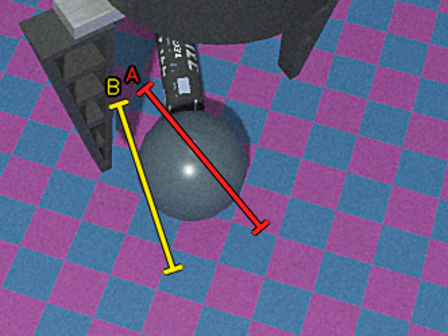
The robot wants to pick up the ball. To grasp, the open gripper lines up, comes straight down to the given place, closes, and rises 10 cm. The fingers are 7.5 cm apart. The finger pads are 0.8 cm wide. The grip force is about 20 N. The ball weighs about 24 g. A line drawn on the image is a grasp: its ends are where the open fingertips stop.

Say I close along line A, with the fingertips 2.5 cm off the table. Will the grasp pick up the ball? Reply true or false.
true
